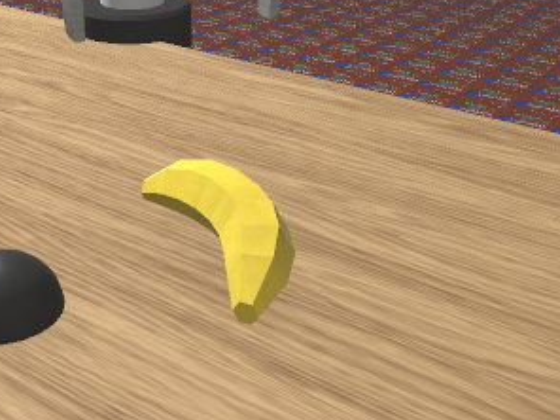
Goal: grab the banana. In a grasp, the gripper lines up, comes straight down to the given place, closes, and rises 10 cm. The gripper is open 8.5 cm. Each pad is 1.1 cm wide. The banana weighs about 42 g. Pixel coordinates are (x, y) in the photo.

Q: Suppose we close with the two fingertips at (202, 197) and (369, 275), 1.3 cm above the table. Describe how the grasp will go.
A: A finger hits the banana on the way in.
